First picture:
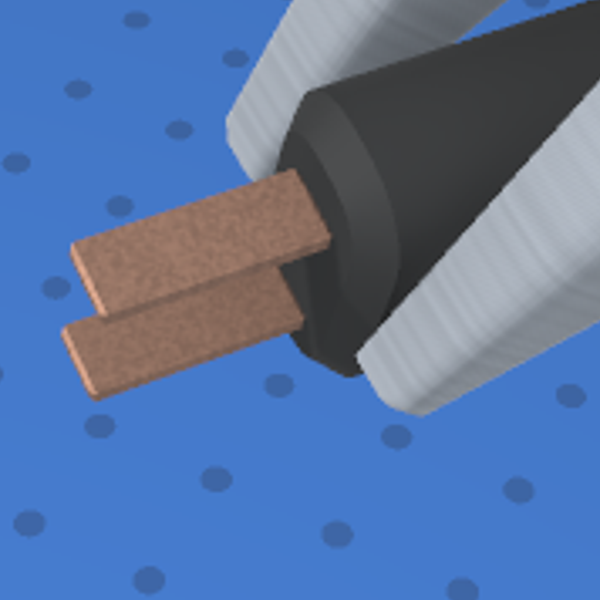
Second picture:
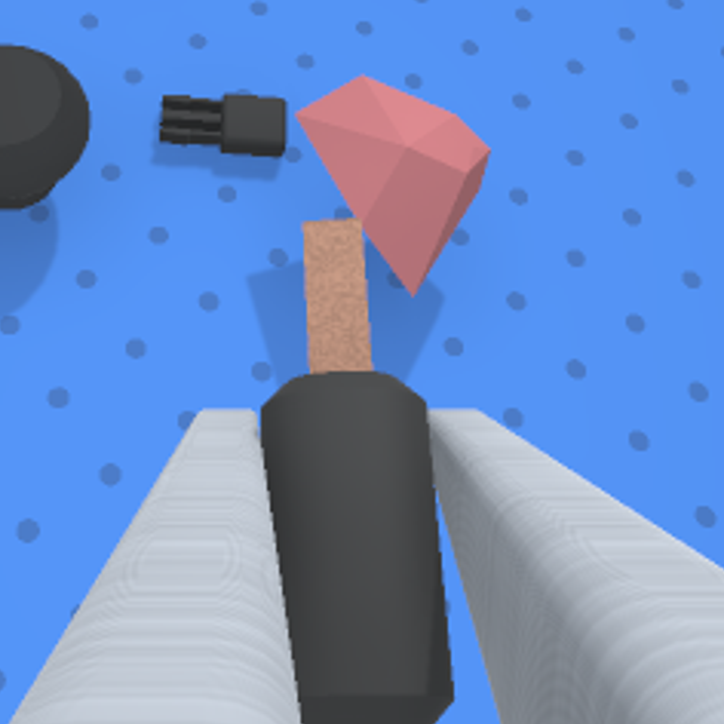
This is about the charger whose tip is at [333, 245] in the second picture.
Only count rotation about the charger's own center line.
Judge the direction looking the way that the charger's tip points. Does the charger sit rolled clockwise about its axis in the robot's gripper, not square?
no
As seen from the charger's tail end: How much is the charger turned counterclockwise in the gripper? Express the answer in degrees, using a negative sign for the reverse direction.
7.3
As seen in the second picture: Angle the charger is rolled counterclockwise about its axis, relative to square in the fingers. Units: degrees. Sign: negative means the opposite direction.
7.3
